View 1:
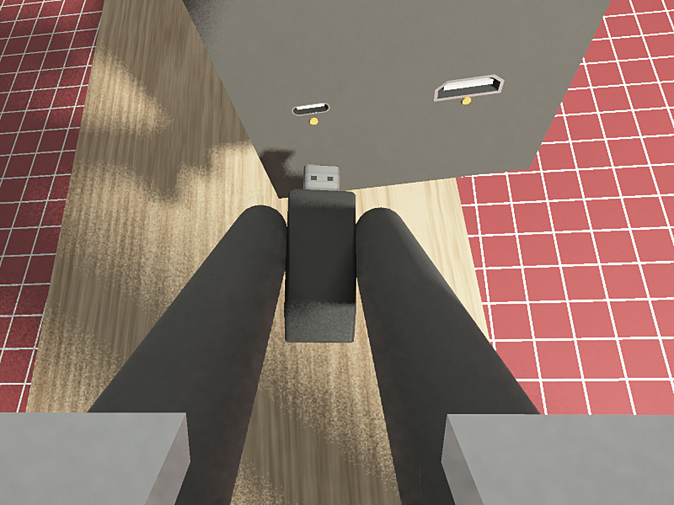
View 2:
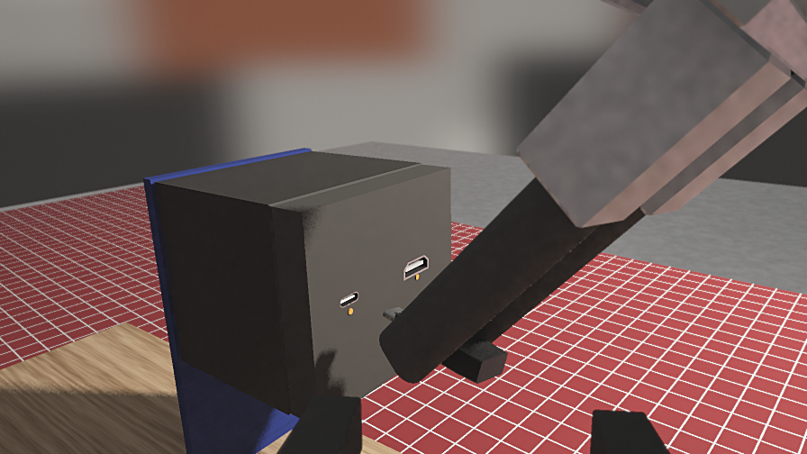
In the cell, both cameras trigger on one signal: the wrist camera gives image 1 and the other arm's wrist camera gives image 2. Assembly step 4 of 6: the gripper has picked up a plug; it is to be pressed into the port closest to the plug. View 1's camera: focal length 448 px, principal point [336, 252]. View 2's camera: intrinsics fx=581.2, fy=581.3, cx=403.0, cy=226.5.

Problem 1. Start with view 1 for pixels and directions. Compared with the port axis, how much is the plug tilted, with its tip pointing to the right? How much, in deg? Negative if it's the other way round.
4.0

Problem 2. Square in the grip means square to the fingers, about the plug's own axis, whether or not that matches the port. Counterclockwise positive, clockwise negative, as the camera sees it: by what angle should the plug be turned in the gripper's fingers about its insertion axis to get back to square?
3.6°

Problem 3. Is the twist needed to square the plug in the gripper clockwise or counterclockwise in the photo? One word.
counterclockwise

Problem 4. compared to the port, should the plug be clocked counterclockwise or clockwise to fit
counterclockwise

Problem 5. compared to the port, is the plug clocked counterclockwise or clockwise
clockwise

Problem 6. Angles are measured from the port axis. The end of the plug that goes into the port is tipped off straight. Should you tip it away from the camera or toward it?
away

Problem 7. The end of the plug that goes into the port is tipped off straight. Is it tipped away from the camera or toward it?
toward

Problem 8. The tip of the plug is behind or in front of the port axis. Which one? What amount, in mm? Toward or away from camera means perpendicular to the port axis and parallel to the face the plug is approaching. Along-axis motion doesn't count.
behind, 0.5 mm

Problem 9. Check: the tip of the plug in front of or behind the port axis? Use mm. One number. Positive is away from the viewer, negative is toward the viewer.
0.5
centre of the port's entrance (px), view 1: [310, 109]
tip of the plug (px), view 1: [322, 167]
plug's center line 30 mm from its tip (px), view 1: [319, 298]
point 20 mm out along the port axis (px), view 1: [314, 180]
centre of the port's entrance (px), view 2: [349, 299]
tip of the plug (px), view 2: [391, 311]
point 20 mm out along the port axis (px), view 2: [396, 314]
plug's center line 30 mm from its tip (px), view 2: [466, 353]
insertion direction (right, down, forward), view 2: [-0.79, -0.15, 0.59]
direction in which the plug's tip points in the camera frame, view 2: [-0.73, -0.31, 0.61]
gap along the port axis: 16.3 mm
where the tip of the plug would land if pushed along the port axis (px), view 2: [353, 299]
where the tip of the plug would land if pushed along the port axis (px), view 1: [318, 110]
